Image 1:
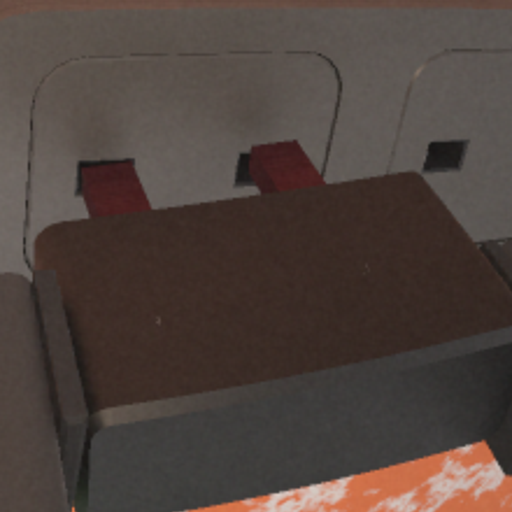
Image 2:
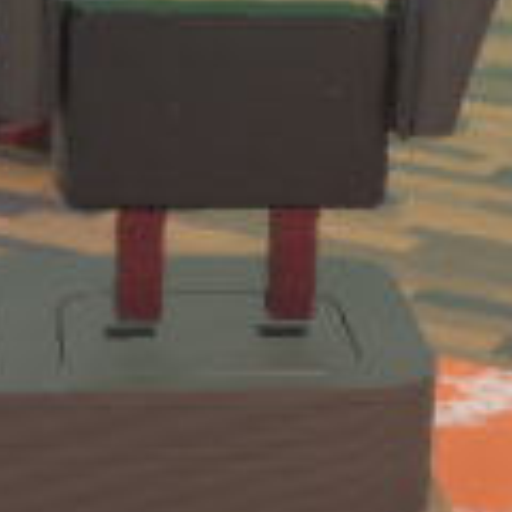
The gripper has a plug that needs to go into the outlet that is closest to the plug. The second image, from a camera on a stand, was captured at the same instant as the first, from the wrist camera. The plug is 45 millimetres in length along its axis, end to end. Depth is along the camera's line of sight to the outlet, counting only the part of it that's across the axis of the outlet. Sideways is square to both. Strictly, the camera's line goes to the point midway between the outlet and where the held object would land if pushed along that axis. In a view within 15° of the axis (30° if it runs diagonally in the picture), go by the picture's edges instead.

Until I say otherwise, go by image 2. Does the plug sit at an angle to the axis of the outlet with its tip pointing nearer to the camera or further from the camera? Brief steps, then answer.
If it were straight, the plug would be seen about 70° from end-on
It's seen about 74° from end-on
Its rear end leans 74 - 70 = 4° further from the camera, so its tip points nearer to the camera
=> Nearer
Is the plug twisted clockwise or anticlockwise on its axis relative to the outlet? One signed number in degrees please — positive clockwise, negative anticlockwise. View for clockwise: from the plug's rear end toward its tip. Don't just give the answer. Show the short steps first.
Across its tip, its midline runs from (114, 319) to (310, 316)
Matched to the outlet, that would run from (113, 316) to (311, 319)
So it's rolled about 6° anticlockwise
=> -6
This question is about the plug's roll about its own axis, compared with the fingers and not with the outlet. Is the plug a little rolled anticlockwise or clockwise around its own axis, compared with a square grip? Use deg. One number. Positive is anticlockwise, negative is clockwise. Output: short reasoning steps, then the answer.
Across its tip, its midline runs from (114, 319) to (310, 316)
Square in the fingers, that would run from (113, 316) to (311, 319)
So it's rolled about 6° anticlockwise
=> 6
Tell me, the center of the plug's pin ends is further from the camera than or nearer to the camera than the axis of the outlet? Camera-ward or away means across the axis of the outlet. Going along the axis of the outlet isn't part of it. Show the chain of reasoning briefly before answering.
Image 2: tip at (213, 318), outlet at (205, 331)
Image 1: tip at (190, 164), outlet at (185, 173)
Let g be the gap along the axis, d the offset away from image 2's camera, and s the offset to the right in image 2
s ≈ 1.1 mm
In image 2 it looks 1.9 mm out along the axis: 0.94 g + 0.34 d = 1.9
In image 1 it looks 1.1 mm across the axis (right is positive): -0.63 d - 0.77 s = 1.1
Solving: g = 3.1 mm, d = -3.1 mm
=> Nearer
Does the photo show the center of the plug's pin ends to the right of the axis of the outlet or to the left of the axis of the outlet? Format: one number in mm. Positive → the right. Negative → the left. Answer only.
1.1
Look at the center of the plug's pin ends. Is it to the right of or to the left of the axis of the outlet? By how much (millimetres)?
1.1 mm right
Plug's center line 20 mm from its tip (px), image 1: (241, 265)
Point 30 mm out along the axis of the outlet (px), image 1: (270, 317)
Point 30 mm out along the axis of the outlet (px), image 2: (211, 130)
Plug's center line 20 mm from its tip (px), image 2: (219, 181)
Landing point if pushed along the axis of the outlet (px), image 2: (212, 338)
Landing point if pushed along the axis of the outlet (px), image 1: (183, 152)
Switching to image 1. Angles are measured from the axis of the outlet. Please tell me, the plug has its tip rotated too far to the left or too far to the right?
Too far to the right.
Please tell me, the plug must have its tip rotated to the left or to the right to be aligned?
To the left.
